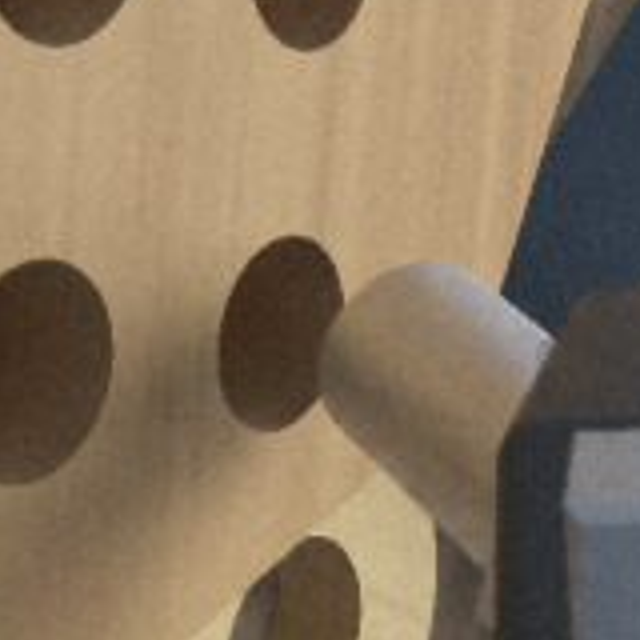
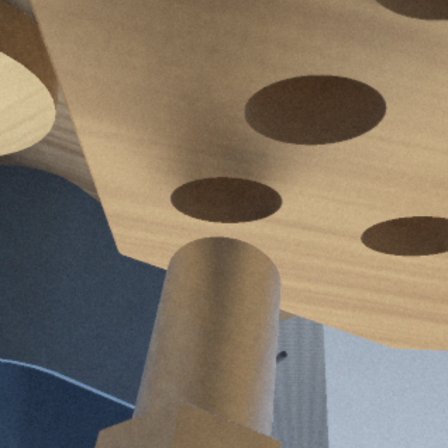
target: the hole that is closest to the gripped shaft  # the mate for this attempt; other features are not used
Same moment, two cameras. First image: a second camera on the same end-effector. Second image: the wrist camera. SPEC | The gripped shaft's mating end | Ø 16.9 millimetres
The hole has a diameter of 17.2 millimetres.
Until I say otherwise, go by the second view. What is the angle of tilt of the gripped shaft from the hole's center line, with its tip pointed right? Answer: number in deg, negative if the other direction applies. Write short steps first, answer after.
Tip at [223, 280]
20 mm back along its center line: [207, 388]
If it were straight, that would be at [220, 421]
The difference has a component of 13.8 px left
At about 7.61 px/mm, that's 13.8 / 7.61 = 1.8 mm
Its rear end leans asin(1.8 / 20) = 5° that way, so its tip points right
Final answer: 5
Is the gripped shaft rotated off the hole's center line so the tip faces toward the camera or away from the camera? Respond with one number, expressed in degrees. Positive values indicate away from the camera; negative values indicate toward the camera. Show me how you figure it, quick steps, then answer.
If it were straight, the gripped shaft would be seen about 71° from end-on
It's seen about 44° from end-on
Its rear end leans 71 - 44 = 27° toward the camera, so its tip points away from the camera
Final answer: 27
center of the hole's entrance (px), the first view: [283, 333]
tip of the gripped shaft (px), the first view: [408, 352]
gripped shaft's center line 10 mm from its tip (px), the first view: [468, 405]
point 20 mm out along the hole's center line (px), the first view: [477, 372]
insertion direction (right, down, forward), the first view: [-0.89, -0.13, 0.44]
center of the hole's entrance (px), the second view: [225, 201]
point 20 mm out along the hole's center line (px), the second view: [223, 329]
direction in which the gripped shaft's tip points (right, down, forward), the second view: [0.21, -0.53, 0.82]
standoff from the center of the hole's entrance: 12.3 mm
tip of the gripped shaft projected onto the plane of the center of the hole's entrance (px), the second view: [224, 204]
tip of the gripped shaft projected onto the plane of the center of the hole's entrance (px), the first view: [292, 329]
